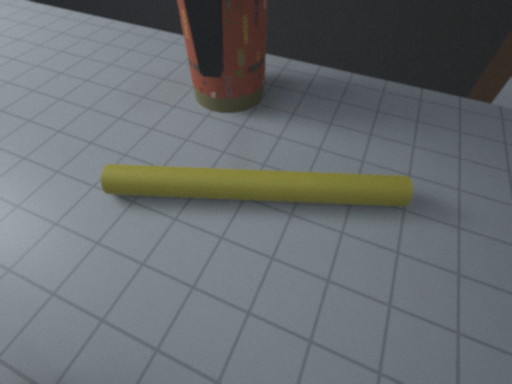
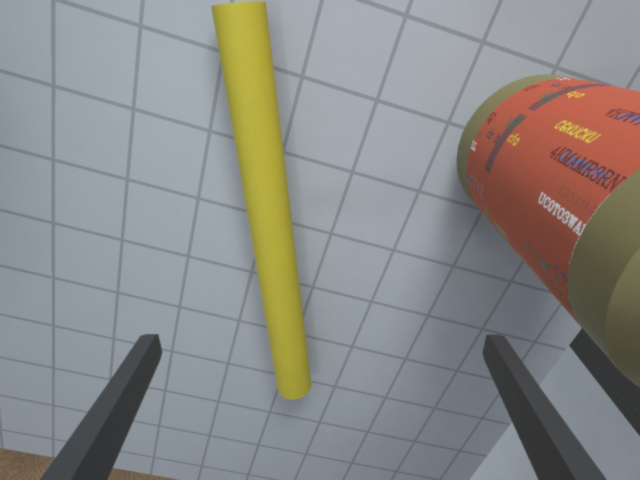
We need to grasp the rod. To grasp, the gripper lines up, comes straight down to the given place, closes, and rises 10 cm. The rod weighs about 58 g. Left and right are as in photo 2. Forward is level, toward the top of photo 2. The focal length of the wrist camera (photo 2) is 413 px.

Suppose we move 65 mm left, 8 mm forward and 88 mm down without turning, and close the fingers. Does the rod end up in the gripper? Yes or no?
No
